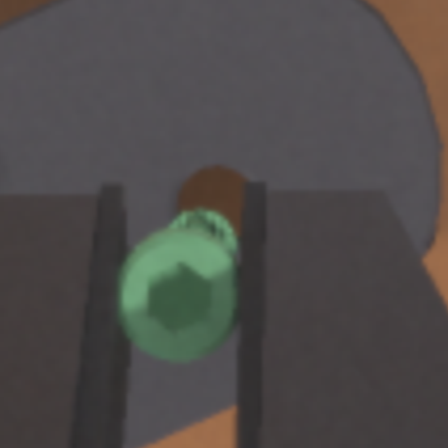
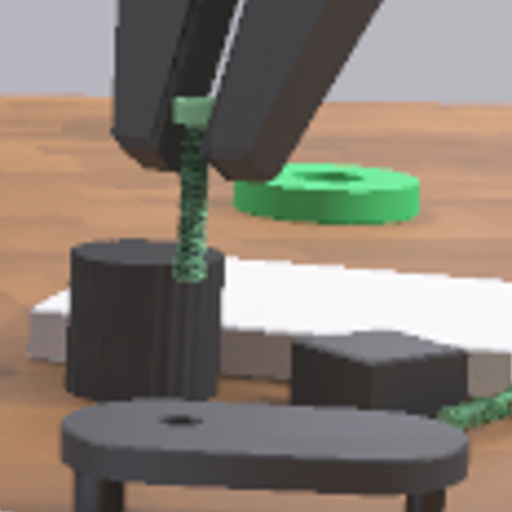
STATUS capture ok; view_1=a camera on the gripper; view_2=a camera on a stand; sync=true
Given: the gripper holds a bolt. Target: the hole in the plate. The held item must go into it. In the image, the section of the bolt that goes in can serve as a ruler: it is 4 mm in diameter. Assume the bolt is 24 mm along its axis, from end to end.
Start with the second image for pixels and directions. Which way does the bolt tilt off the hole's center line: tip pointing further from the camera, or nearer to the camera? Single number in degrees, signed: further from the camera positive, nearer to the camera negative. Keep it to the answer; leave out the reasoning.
0
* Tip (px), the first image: [200, 243]
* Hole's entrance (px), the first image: [216, 207]
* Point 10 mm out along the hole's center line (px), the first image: [210, 223]
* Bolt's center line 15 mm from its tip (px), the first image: [187, 276]
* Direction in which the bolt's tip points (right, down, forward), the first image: [0.05, 0.01, 1.00]
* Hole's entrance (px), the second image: [180, 420]
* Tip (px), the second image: [189, 278]
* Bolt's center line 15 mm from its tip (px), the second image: [195, 164]
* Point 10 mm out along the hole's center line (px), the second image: [184, 344]
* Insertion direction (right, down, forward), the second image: [-0.06, 1.00, 0.07]
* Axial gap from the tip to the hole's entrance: 19 mm
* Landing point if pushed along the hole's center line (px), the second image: [182, 420]
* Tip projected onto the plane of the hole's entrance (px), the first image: [214, 211]
